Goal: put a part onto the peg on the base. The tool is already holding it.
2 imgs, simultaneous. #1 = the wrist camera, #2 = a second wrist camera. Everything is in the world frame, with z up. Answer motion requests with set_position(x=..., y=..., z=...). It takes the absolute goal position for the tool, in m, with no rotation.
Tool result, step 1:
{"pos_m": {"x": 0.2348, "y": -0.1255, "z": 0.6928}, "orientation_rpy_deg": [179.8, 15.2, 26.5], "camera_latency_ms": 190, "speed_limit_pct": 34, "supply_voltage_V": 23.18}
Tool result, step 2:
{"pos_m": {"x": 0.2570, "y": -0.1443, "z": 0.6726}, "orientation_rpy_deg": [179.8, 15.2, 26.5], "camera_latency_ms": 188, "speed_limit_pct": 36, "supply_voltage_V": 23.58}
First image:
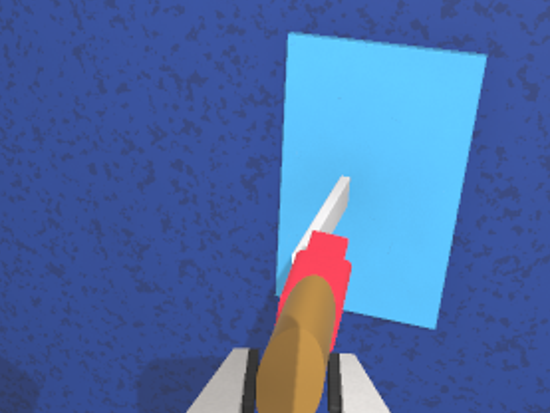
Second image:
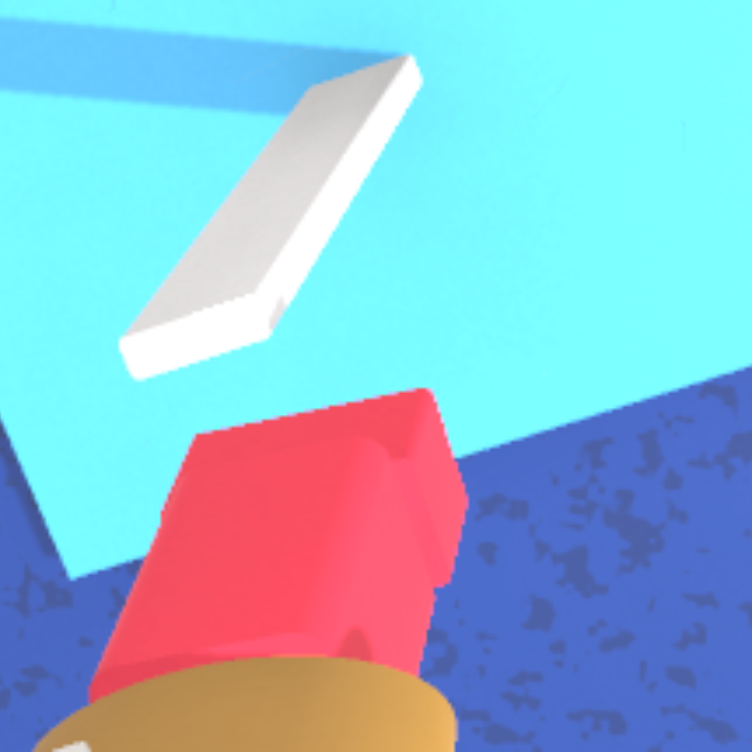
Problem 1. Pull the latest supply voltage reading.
23.58 V

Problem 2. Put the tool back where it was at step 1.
set_position(x=0.2348, y=-0.1255, z=0.6928)
